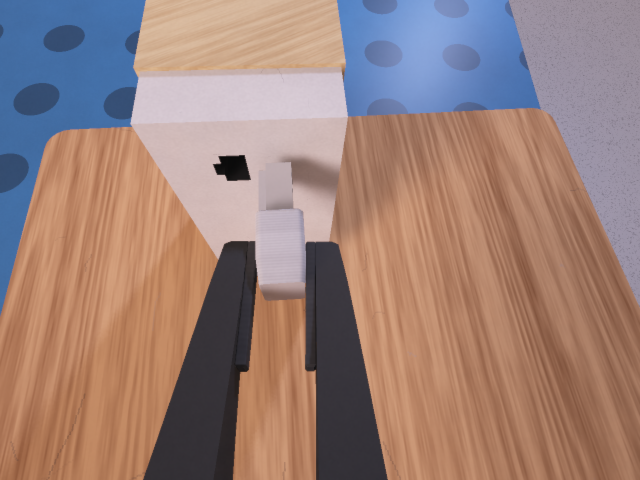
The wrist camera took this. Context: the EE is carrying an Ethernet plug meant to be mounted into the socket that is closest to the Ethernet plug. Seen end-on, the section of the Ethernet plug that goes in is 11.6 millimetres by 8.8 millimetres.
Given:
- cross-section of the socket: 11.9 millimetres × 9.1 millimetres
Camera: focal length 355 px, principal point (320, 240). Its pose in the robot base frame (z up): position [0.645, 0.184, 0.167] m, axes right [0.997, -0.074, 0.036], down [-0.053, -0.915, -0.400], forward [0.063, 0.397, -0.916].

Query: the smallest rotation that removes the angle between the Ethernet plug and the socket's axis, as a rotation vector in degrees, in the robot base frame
[0, 0, 0]
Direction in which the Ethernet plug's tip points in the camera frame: [-0.07, -0.91, 0.40]
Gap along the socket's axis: 3 mm
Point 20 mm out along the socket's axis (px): (233, 234)
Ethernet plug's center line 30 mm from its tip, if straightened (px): (283, 279)
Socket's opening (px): (235, 168)
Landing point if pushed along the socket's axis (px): (279, 164)
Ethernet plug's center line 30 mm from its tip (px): (283, 279)
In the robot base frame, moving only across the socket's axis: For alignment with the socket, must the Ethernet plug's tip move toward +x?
No
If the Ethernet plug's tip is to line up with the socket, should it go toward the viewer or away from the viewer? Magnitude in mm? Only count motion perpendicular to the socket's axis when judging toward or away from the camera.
Away, 3 mm
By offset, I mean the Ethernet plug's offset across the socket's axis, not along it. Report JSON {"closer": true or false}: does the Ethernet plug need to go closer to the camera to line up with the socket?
{"closer": false}
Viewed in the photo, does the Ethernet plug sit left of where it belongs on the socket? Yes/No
No
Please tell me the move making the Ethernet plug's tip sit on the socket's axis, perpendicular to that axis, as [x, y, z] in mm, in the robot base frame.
[-12.2, 0.0, -1.1]
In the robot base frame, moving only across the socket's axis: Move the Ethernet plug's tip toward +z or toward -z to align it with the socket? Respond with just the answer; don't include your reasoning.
-z
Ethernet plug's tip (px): (279, 174)
